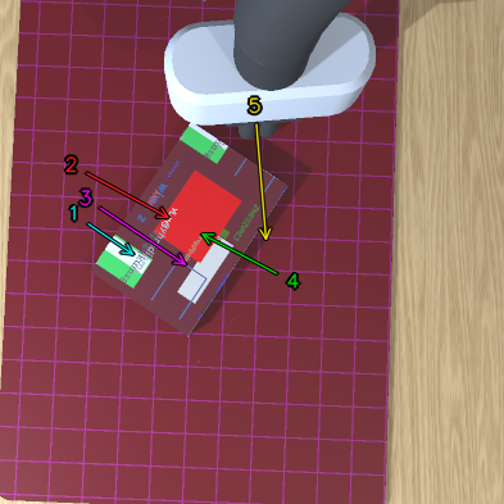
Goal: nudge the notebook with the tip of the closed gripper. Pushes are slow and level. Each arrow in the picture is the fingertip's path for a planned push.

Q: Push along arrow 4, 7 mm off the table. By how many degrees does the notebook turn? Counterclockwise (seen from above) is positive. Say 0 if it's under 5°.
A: 0
